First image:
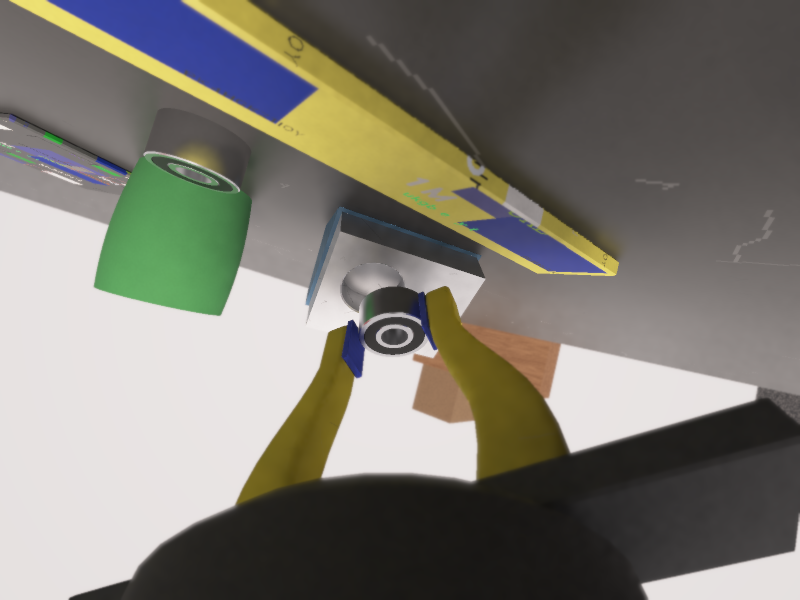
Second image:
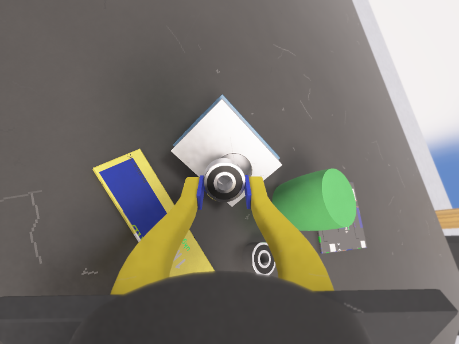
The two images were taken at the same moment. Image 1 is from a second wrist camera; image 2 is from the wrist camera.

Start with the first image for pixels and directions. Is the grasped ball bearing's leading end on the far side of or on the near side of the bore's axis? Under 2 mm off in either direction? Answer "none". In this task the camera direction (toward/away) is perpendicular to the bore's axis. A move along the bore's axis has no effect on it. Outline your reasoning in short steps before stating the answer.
The first image: leading end at [393, 310], bore at [373, 290]
The second image: leading end at [223, 177], bore at [233, 171]
Let g be the gap along the axis, d the offset away from the first image's camera, and s the offset to the right in the first image
s ≈ 6.0 mm
In the first image it looks 6.4 mm out along the axis: 0.6 g + 0.8 d - 0.03 s = 6.4
In the second image it looks 2.8 mm out along the axis: 0.36 g - 0.82 d - 0.44 s = 2.8
Solving: g = 12.5 mm, d = -1.1 mm
=> none

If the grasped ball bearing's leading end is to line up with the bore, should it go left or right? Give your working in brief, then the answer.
Leading end at [393, 310], bore at [373, 290]
Gap along the axis ≈ 12.4 mm
Pushed straight in, it lands at [390, 286]
Its miss has a component of 17.9 px right
Scale that way ≈ 2.96 px/mm
Offset = 17.9 / 2.96 = 6.0 mm
=> Left

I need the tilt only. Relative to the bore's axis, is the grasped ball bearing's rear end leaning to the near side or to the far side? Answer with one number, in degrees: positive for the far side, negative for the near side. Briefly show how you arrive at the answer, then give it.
If it were straight, the grasped ball bearing would be seen about 40° from end-on
It's seen about 48° from end-on
Its rear end leans 48 - 40 = 8° to the far side, so its leading end points to the near side
=> +8

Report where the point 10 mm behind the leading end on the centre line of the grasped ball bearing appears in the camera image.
[394, 335]

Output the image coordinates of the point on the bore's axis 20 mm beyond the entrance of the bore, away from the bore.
[374, 330]

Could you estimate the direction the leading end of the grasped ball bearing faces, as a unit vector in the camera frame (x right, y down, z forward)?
[-0.05, -0.73, 0.69]

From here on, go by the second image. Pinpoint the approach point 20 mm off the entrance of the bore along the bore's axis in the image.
[234, 185]

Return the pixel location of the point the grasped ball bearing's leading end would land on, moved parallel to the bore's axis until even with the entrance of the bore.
[223, 169]

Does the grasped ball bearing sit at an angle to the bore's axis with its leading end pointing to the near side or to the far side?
Far side

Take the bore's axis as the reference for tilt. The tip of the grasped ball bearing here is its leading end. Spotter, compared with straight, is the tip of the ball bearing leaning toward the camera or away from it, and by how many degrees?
Away from the camera, 7°
